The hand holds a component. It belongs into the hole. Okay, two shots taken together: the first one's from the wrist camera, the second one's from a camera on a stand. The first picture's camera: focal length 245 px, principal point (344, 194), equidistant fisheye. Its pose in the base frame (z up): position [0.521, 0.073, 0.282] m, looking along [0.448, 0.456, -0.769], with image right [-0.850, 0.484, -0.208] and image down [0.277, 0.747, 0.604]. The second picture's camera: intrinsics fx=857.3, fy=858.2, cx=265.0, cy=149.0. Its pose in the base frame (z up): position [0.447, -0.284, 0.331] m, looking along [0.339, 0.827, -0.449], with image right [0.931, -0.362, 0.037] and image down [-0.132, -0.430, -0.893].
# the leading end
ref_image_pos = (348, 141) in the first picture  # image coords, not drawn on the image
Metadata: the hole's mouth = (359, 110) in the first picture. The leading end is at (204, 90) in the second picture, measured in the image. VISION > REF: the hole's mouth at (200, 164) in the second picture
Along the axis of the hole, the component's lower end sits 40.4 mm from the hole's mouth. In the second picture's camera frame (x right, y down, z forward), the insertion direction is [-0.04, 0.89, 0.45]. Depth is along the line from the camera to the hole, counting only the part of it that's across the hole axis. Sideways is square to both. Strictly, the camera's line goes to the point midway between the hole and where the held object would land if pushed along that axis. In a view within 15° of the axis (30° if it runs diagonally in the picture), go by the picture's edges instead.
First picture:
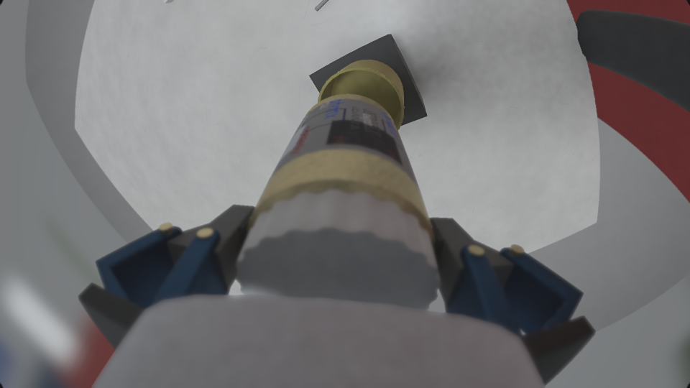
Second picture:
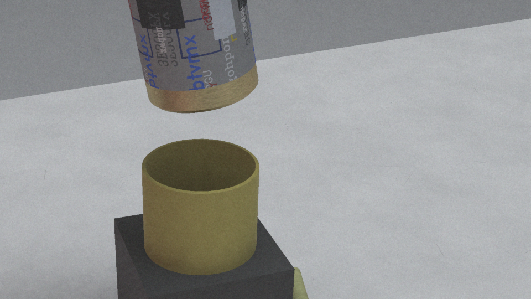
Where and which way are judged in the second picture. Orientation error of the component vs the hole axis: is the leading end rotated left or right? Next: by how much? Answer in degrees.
Right, 10°
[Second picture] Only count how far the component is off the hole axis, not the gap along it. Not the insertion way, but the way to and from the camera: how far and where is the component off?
6.0 mm too far from the camera
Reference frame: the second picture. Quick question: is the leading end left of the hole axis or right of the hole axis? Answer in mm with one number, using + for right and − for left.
1.6
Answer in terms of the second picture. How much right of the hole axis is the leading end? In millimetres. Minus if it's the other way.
1.6
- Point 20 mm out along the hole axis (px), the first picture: (354, 119)
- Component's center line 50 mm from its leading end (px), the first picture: (344, 191)
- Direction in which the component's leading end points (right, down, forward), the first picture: [0.04, -0.60, 0.80]
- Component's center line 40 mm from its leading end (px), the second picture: (191, 18)
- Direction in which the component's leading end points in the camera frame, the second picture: [0.13, 0.88, 0.45]
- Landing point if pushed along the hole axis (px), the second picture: (203, 159)
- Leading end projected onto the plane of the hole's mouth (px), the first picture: (359, 118)
